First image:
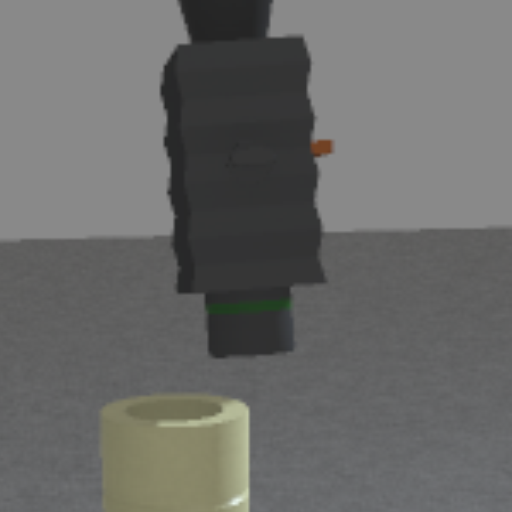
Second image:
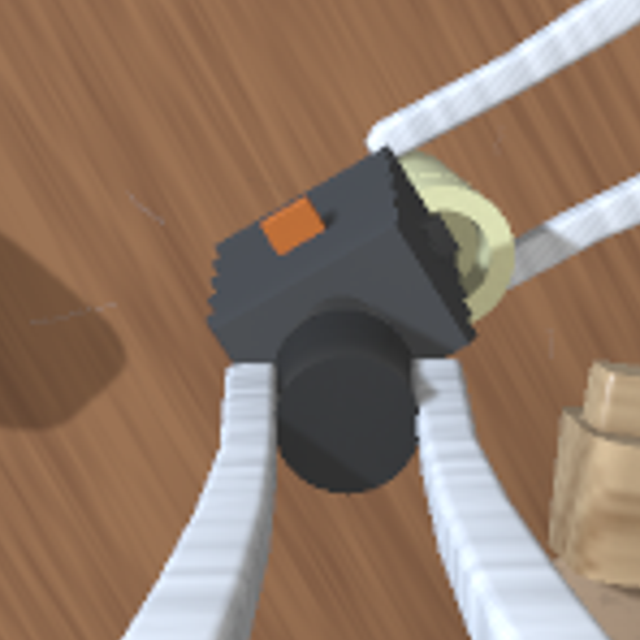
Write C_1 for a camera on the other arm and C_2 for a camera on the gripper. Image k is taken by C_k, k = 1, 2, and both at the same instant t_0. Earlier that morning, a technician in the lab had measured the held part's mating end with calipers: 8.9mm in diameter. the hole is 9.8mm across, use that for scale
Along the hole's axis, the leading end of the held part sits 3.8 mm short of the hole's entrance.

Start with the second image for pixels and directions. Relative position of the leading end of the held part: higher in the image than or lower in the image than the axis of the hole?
higher
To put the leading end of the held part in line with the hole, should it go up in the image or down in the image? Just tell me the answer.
down
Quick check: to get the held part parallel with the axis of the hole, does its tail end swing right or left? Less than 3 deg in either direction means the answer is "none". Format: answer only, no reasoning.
right
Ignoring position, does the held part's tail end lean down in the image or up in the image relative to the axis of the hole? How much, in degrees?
6 deg down
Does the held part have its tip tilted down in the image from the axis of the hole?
no
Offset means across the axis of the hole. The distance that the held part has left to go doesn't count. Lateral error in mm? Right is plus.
-11 mm
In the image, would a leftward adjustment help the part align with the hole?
No
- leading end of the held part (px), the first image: (252, 353)
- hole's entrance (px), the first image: (174, 409)
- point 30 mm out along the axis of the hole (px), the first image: (167, 103)
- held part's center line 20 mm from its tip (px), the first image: (237, 159)
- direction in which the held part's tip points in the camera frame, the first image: [0.08, 0.99, 0.08]
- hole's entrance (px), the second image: (442, 258)
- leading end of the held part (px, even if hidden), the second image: (334, 232)
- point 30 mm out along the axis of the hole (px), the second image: (502, 322)
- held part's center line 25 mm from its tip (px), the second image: (340, 314)
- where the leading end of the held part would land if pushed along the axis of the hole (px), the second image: (330, 226)
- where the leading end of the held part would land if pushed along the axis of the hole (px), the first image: (252, 389)
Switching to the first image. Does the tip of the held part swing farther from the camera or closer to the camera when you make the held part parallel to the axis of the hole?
farther
